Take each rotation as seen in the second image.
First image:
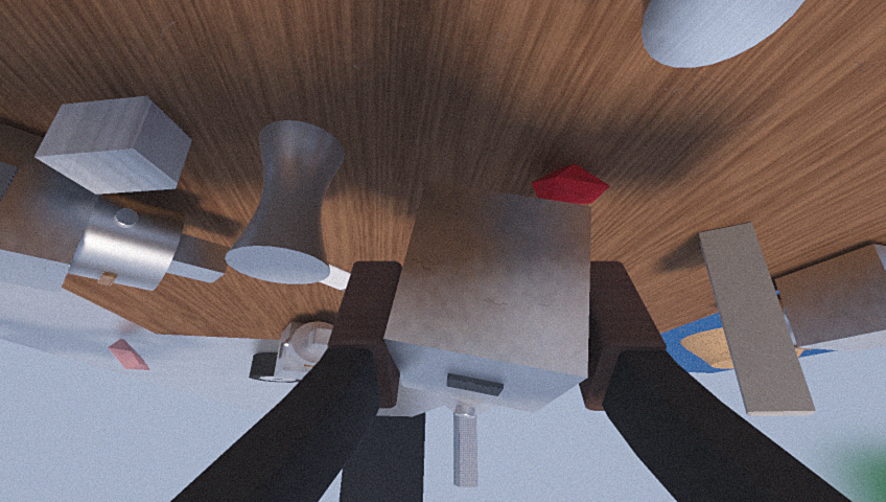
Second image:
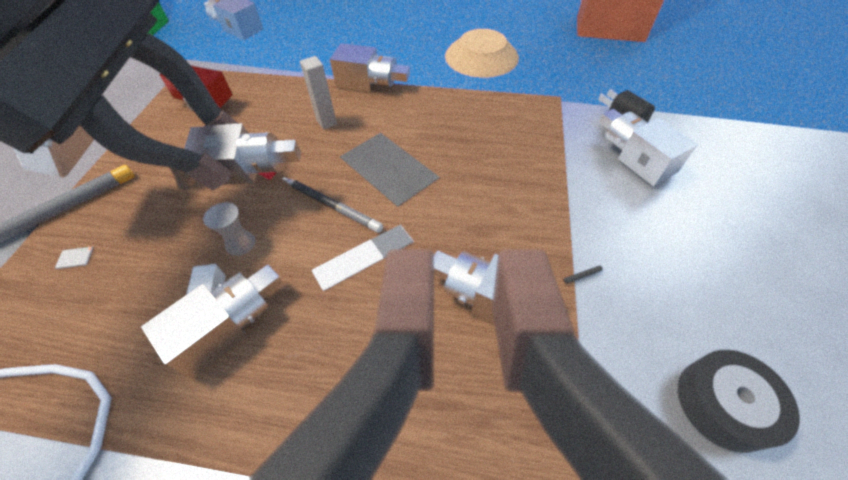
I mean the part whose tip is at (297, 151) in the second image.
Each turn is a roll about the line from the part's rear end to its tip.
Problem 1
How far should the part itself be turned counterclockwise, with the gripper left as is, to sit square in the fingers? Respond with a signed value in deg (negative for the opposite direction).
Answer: -10
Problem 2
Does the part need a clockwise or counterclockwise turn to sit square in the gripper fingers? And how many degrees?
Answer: 10 degrees clockwise
